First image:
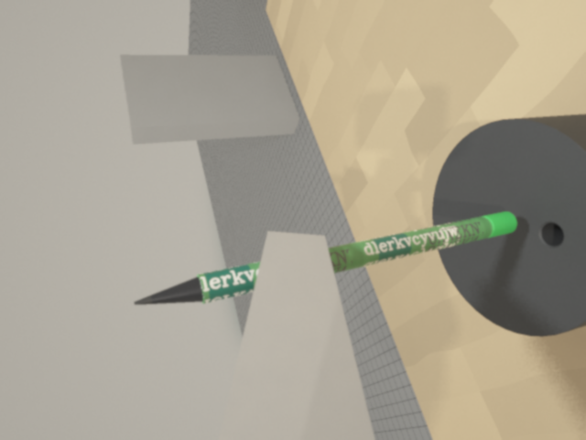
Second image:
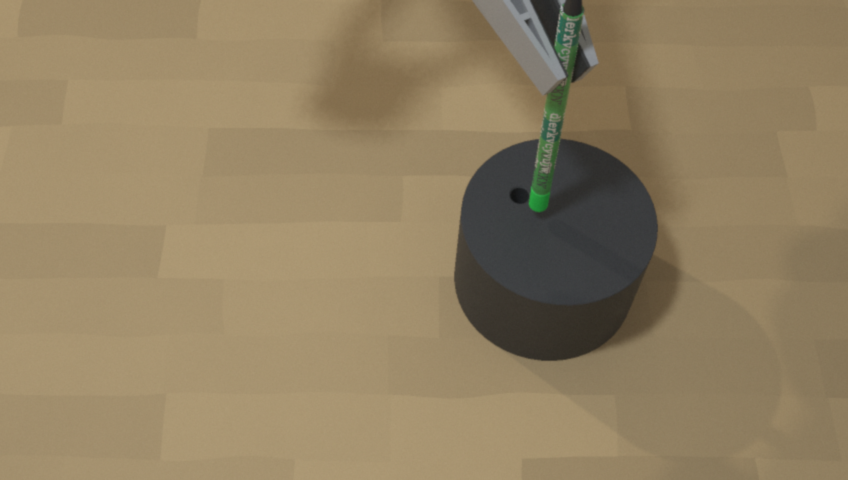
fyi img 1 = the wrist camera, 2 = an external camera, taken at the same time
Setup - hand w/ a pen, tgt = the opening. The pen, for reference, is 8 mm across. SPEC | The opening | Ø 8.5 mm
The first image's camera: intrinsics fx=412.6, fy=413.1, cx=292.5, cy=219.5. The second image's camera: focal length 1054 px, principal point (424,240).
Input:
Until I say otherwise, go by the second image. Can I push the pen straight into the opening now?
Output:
Not yet. Shift the pen 8.7 mm to the left and 8.3 mm away from the viewer. Then slide it straight in.
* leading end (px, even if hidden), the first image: (509,221)
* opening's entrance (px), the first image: (551,234)
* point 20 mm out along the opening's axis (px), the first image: (509,243)
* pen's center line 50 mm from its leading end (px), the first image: (399,245)
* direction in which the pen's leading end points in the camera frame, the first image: [0.91, -0.15, 0.38]
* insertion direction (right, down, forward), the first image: [0.93, -0.13, 0.35]
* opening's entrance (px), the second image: (519,195)
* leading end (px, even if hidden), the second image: (538,205)
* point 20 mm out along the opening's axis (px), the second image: (524,168)
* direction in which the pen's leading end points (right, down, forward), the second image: [-0.01, 0.54, 0.84]
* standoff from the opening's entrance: 7.3 mm
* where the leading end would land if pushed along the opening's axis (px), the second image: (536,214)
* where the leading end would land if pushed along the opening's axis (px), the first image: (523,219)
